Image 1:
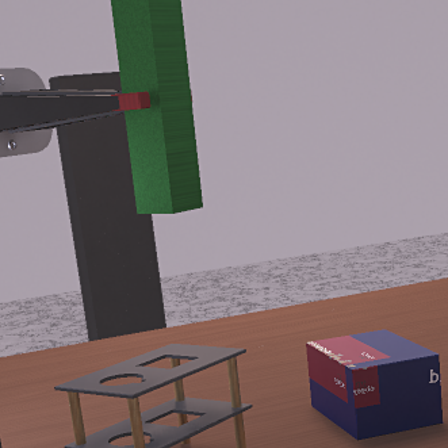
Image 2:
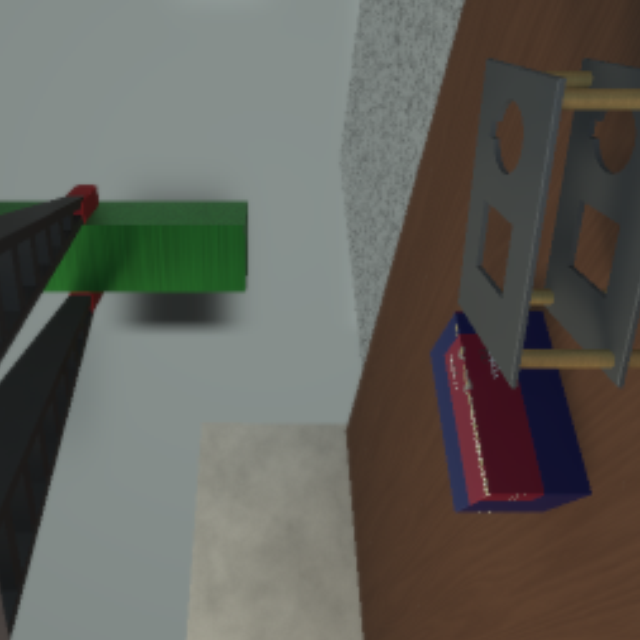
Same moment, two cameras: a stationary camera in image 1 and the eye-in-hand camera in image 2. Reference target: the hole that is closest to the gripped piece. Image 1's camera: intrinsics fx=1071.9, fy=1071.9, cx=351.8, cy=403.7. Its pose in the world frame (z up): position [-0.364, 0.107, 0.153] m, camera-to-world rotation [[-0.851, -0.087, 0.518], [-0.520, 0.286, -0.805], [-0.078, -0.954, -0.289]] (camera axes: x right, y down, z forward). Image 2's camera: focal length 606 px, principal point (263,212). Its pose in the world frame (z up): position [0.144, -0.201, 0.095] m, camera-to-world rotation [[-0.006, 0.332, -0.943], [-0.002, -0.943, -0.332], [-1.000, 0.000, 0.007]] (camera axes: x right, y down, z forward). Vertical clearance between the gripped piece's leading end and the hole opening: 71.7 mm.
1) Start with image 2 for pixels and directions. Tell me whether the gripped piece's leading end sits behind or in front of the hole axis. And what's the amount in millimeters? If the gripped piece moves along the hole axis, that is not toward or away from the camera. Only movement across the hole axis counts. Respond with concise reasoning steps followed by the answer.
Image 2: leading end at (246,245), hole at (493,247)
Image 1: leading end at (170,210), hole at (168,361)
Let g be the gap along the axis, d the offset away from image 2's camera, and s the offset downward in image 2
s ≈ -0.6 mm
In image 2 it looks 71.0 mm out along the axis: 0.94 g + 0.35 d = 71.0
In image 1 it looks 10.1 mm across the axis (right is positive): 0.94 d + 0.34 s = 10.1
Solving: g = 71.5 mm, d = 11.0 mm
Answer: 11.0 mm behind
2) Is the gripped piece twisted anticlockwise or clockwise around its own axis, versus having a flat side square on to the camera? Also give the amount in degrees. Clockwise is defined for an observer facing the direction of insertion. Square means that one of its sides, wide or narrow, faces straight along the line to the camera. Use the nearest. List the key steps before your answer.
Across its leading end, its midline runs from (246,212) to (247,276)
Square to the camera, that would run from (246,210) to (246,279)
So it's rolled about 22° clockwise
Answer: 22° clockwise
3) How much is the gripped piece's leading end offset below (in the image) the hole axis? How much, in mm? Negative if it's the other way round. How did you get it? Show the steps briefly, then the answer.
Leading end at (246,245), hole at (493,247)
Gap along the axis ≈ 71.7 mm
Pushed straight in, it lands at (479,245)
Its miss has a component of 2.1 px toward the top of the picture
Scale that way ≈ 3.36 px/mm
Offset = 2.1 / 3.36 = 0.6 mm
Answer: -0.6
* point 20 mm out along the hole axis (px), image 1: (162,320)
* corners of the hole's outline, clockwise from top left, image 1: (135,365), (165,354), (200,357), (170,368)
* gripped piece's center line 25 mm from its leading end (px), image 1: (164,155)
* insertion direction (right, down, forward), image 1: [0.08, 0.95, 0.29]
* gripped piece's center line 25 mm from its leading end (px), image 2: (165,245)
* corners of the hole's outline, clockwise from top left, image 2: (484,199), (512,225), (501,298), (476,266)
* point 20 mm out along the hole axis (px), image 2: (423,247)
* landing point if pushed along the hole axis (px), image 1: (189,360)
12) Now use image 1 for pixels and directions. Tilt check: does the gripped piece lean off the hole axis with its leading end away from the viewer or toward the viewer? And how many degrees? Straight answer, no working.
0°
